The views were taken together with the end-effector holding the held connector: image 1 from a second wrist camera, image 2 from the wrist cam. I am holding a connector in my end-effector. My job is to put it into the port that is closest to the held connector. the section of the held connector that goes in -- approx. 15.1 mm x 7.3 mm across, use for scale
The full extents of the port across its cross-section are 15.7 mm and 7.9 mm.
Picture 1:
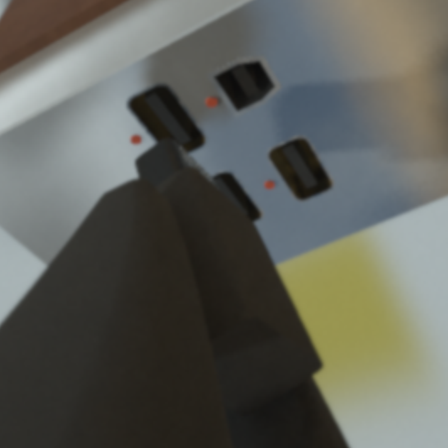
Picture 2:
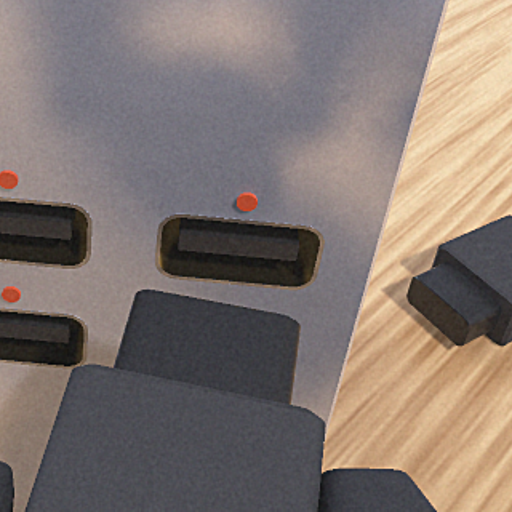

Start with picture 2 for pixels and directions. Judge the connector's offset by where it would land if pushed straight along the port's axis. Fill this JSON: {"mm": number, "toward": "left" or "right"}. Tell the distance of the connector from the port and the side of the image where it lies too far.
{"mm": 2.2, "toward": "left"}

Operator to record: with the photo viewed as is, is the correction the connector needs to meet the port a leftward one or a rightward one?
Rightward

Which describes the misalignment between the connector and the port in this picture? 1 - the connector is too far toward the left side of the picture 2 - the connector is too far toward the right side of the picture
1

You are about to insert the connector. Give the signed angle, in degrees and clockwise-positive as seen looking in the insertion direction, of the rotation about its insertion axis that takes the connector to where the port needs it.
+3°

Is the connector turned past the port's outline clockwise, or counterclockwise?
counterclockwise

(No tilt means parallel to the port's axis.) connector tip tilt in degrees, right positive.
10

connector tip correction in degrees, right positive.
-10

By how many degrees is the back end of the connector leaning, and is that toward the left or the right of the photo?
10°, toward the left.

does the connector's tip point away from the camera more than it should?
no

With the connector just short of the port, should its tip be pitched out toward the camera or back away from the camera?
Back away from the camera

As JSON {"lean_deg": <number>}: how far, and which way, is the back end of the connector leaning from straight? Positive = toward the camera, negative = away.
{"lean_deg": -10}
